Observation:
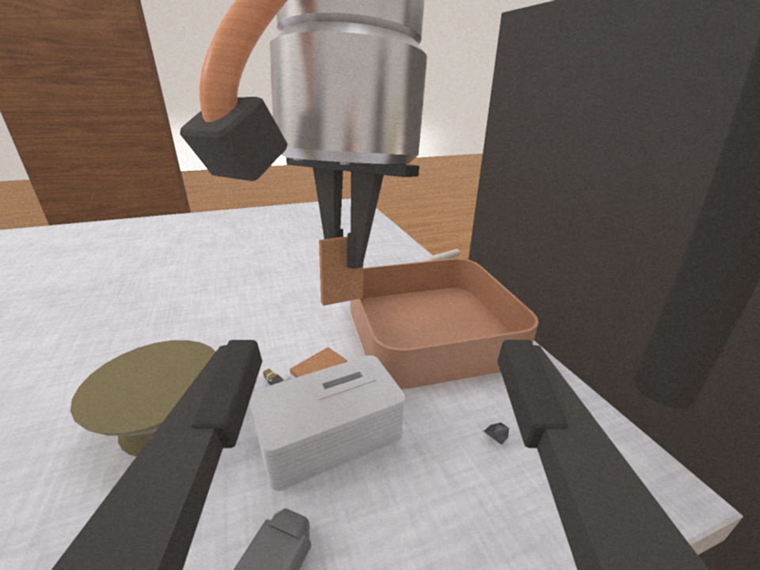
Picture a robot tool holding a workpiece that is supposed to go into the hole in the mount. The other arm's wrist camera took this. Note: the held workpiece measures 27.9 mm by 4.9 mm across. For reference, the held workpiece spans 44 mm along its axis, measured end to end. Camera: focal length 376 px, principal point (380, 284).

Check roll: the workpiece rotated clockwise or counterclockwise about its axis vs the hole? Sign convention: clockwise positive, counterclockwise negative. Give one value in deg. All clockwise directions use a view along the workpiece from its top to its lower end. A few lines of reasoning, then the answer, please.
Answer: Across its lower end, its midline runs from (321, 304) to (361, 296)
Matched to the hole, that would run from (322, 304) to (361, 296)
So it's rolled about 1° clockwise
Answer: 1

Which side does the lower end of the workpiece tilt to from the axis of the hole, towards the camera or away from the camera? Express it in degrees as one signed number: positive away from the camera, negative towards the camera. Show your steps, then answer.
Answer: If it were straight, the workpiece would be seen about 59° from end-on
It's seen about 60° from end-on
Its top leans 60 - 59 = 1° away from the camera, so its lower end points towards the camera
Answer: -1

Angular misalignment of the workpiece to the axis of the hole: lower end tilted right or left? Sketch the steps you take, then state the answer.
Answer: Lower end at (342, 300)
30 mm back along its center line: (341, 259)
If it were straight, that would be at (340, 259)
The difference has a component of 1.7 px right
At about 1.6 px/mm, that's 1.7 / 1.6 = 1.1 mm
Its top leans asin(1.1 / 30) = 2° that way, so its lower end points left
Answer: Left

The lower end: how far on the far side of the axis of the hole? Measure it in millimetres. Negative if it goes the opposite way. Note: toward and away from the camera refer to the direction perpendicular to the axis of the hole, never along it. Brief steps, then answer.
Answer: Lower end at (342, 300), hole at (342, 380)
Gap along the axis ≈ 59.8 mm
Pushed straight in, it lands at (345, 369)
Its miss has a component of 10.2 px away from the camera
Scale that way ≈ 0.94 px/mm
Offset = 10.2 / 0.94 = 10.9 mm
Answer: 10.9

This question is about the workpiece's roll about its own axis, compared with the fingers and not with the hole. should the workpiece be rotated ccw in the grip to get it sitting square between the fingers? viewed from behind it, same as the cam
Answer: yes

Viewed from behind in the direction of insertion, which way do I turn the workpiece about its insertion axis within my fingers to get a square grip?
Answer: Anticlockwise
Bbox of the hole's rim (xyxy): [321, 371, 363, 389]
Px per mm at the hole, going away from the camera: 1.0
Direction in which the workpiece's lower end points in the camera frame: [-0.04, 0.89, 0.45]
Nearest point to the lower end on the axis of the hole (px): (339, 309)
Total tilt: 2°
